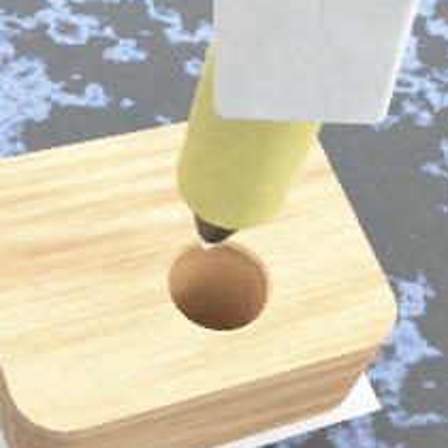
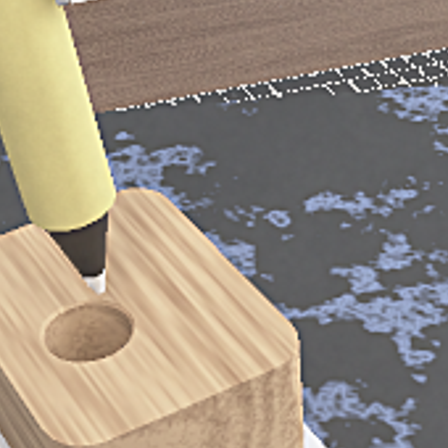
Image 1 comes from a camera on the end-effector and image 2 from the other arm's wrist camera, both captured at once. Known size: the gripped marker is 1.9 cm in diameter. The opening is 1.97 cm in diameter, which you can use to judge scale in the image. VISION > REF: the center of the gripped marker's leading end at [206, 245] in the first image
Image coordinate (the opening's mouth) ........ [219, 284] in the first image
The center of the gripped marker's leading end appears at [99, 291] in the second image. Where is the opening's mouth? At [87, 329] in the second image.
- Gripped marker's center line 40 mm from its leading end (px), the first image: [250, 129]
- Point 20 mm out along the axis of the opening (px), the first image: [237, 226]
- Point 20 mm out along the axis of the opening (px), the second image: [74, 258]
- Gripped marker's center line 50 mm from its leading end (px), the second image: [40, 103]
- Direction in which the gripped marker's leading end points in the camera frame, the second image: [0.23, 0.77, 0.60]
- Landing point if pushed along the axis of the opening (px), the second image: [103, 317]
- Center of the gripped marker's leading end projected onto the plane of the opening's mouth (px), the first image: [200, 265]

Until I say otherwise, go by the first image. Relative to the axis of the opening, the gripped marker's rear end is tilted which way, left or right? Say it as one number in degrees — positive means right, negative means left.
2

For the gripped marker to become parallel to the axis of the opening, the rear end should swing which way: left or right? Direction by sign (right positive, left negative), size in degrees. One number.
-2

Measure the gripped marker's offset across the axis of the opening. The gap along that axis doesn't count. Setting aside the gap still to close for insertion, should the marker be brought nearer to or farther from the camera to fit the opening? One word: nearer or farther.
nearer

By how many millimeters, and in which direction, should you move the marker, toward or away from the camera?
2.8 mm toward the camera

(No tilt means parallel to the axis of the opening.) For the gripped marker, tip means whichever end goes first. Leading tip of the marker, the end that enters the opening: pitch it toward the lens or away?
Toward the lens

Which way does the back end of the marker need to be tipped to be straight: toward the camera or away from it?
The back end needs to be tipped away from the camera.

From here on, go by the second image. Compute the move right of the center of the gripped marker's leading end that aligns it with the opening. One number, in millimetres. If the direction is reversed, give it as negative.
-4.0
